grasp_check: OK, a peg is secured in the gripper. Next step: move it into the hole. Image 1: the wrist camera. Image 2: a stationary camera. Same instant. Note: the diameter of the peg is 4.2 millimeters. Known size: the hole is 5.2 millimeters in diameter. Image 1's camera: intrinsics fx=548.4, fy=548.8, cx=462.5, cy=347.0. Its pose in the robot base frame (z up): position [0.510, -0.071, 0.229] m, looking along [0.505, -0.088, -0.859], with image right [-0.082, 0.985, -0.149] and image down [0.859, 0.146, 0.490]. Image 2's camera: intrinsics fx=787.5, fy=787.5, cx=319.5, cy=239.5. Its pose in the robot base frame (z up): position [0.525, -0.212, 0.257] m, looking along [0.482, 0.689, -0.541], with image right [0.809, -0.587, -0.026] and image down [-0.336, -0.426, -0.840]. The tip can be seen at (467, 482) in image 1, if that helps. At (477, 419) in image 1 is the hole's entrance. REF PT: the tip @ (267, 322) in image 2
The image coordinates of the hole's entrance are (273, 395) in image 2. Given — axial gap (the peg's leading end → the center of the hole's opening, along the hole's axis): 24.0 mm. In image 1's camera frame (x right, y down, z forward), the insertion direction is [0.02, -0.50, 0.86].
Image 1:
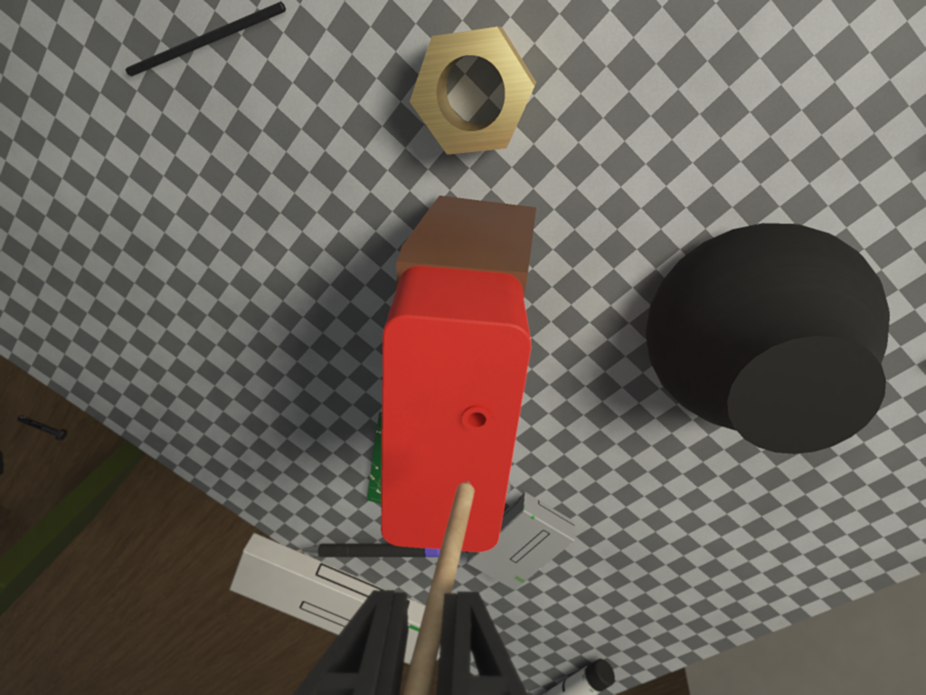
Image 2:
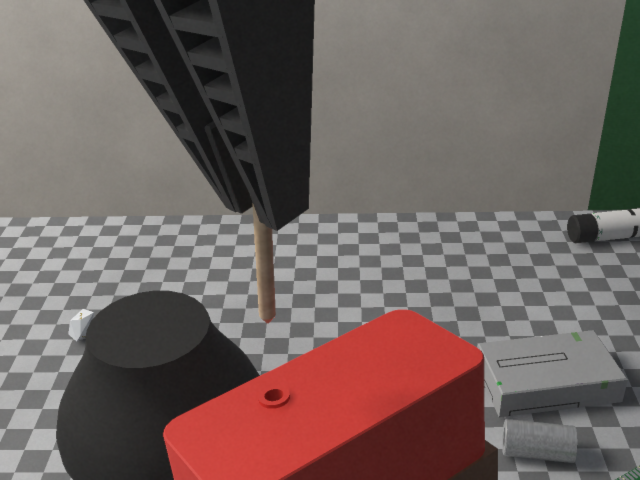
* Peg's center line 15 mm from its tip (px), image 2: (265, 273)
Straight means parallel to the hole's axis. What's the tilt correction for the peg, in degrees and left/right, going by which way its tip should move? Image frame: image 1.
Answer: 8.9° left
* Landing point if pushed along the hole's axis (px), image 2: (279, 398)
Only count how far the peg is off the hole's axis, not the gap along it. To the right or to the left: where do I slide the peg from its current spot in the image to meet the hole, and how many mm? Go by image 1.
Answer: To the right, 2.3 mm
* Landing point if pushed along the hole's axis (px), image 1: (468, 420)
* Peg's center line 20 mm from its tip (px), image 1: (450, 550)
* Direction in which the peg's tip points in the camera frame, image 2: [0.00, 0.83, 0.56]
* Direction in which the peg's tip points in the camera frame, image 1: [0.18, -0.49, 0.85]
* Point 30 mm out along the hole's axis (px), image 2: (258, 298)
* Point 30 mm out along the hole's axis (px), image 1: (476, 500)
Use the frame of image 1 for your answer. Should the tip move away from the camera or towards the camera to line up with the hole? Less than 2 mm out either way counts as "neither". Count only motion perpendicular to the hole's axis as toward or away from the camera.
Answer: neither
